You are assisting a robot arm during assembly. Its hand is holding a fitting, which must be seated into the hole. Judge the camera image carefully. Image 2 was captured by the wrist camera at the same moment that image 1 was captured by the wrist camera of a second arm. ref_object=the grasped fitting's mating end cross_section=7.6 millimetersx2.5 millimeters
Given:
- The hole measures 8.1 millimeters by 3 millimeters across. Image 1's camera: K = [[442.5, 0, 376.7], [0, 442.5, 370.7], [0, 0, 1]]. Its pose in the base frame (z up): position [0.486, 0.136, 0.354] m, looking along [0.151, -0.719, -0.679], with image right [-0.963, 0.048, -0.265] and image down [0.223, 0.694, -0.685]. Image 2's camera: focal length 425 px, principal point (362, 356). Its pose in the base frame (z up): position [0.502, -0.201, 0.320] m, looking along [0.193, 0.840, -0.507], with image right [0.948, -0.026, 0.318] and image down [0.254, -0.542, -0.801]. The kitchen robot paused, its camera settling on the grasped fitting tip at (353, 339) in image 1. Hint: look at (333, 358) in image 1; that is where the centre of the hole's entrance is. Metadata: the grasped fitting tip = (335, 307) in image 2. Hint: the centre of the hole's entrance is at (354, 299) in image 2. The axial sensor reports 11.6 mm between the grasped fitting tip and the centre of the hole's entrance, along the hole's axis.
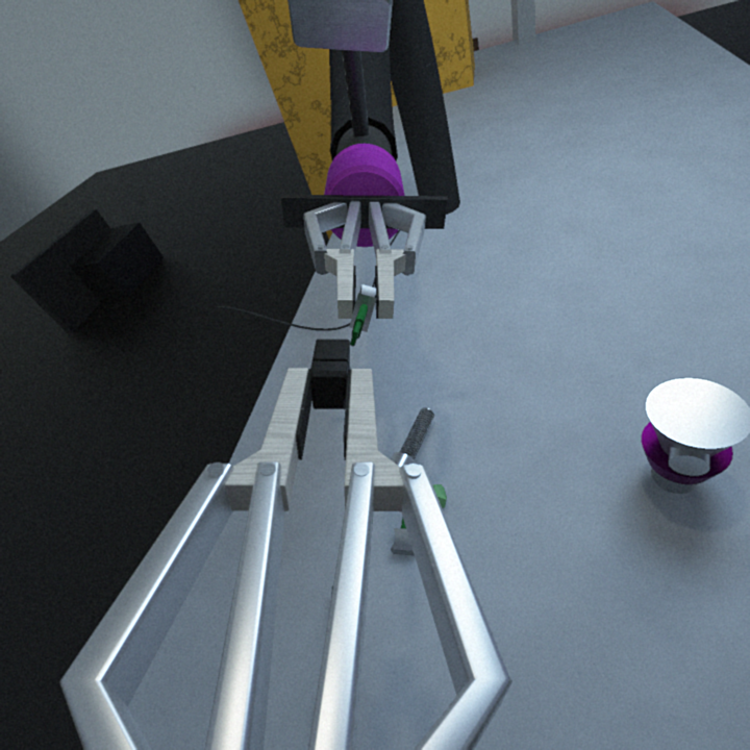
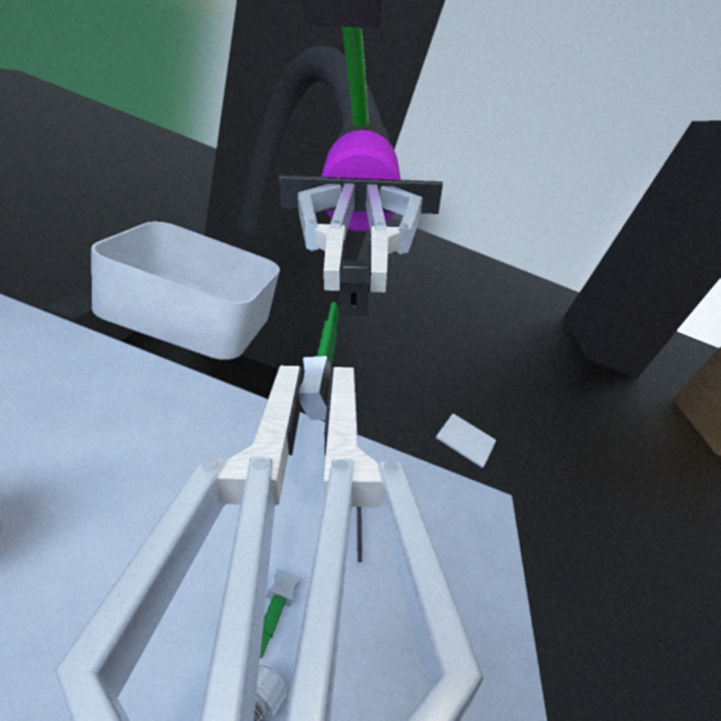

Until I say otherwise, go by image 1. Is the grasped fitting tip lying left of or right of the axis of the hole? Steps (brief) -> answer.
Leading end at (353, 339), hole at (333, 358)
Gap along the axis ≈ 11.6 mm
Pushed straight in, it lands at (353, 353)
Its miss has a component of 19.0 px right
Scale that way ≈ 2.34 px/mm
Offset = 19.0 / 2.34 = 8.1 mm
Answer: right
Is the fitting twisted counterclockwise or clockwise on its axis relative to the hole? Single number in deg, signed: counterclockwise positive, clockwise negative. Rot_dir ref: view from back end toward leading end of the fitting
+14
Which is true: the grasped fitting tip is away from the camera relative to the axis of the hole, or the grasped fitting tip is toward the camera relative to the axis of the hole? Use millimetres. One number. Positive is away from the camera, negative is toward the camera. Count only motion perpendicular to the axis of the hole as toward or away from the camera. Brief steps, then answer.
Image 1: leading end at (353, 339), hole at (333, 358)
Image 2: leading end at (335, 307), hole at (354, 299)
Let g be the gap along the axis, d the offset away from image 1's camera, and s the offset to the right in image 1
s ≈ 8.1 mm
In image 1 it looks 9.6 mm out along the axis: 0.57 g - 0.82 d + 0.03 s = 9.6
In image 2 it looks 4.4 mm out along the axis: 0.54 g + 0.83 d + 0.11 s = 4.4
Solving: g = 11.6 mm, d = -3.3 mm
Answer: -3.3
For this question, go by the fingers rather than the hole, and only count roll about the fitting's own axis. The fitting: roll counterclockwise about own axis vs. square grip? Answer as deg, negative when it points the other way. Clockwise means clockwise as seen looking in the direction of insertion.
+14
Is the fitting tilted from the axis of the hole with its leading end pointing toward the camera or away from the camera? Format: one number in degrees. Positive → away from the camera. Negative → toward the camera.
-10
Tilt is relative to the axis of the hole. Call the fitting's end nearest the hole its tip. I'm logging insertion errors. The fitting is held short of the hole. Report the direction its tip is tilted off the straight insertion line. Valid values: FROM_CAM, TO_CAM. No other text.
TO_CAM
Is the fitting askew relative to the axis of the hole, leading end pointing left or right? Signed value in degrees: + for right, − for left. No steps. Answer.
-6
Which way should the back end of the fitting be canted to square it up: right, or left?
It should be canted left.
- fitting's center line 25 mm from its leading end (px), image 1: (360, 321)
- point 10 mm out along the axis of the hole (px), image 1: (335, 345)
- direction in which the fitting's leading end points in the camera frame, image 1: [-0.07, 0.42, -0.90]
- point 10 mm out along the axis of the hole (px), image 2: (353, 310)
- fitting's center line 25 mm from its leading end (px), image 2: (327, 347)
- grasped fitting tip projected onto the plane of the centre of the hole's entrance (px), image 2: (337, 294)
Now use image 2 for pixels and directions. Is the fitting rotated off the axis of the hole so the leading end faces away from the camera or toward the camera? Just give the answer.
toward
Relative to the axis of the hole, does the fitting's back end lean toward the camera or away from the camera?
away
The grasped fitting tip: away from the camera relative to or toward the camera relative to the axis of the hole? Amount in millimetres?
1.9 mm toward
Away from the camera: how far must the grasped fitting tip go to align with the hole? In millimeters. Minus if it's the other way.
+1.9
